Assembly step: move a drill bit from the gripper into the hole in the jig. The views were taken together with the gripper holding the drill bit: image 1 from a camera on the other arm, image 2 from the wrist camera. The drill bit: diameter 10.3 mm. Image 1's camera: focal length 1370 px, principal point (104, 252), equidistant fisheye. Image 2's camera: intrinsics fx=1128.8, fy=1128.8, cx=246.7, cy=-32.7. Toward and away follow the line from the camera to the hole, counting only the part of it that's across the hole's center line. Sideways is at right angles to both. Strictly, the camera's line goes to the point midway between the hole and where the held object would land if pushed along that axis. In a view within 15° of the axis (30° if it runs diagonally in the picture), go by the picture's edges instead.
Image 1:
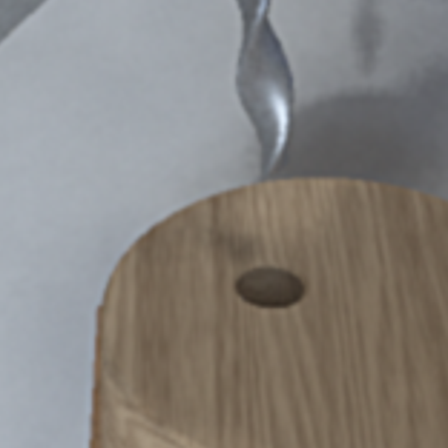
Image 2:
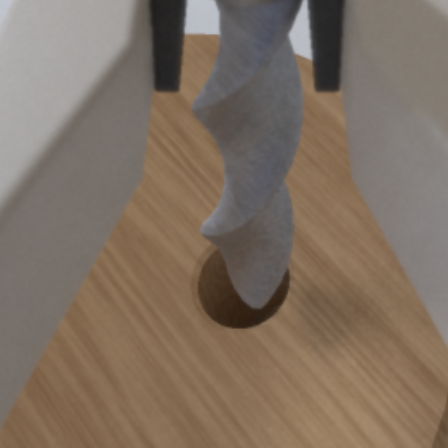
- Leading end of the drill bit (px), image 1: (275, 163)

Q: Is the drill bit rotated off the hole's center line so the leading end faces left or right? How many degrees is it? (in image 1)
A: Right, 11 degrees
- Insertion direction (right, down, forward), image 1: [0.01, 0.80, 0.60]

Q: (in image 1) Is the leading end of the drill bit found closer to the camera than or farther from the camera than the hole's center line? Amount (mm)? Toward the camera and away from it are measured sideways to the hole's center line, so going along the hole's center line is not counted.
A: Farther, 9.4 mm

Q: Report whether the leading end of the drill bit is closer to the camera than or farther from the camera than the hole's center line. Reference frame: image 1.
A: Farther
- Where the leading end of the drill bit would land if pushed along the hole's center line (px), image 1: (268, 254)

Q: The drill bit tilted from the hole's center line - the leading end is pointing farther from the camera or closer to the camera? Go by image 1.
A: Closer

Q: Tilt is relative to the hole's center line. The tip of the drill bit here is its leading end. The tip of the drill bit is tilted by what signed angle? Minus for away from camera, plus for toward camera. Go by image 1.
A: +7°
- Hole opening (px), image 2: (242, 279)
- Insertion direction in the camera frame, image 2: [0.23, 0.60, 0.77]
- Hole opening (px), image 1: (270, 284)
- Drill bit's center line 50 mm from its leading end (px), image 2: (247, 20)
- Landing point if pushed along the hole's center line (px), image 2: (283, 331)
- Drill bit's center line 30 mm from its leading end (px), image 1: (253, 10)
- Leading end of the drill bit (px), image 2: (247, 267)
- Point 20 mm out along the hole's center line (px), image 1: (277, 197)
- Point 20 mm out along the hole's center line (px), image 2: (204, 216)
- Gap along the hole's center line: 21.0 mm

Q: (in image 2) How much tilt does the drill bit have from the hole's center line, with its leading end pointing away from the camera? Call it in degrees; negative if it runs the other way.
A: 7
